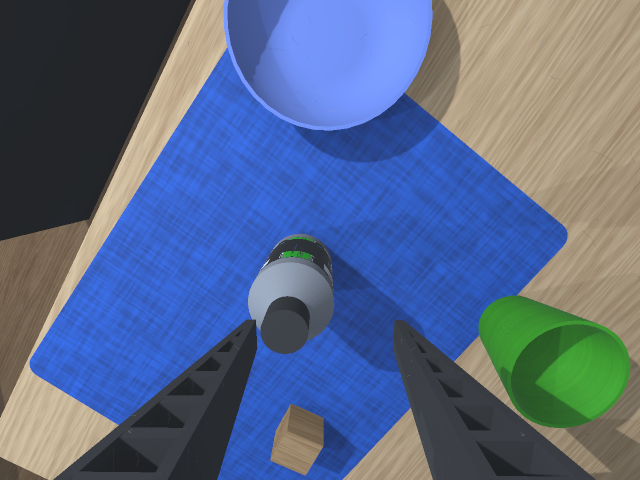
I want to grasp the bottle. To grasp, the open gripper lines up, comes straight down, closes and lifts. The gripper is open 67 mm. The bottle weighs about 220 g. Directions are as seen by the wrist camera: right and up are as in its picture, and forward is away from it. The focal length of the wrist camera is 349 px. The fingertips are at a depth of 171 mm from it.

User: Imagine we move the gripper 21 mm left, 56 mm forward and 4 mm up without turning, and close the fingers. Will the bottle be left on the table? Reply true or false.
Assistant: false
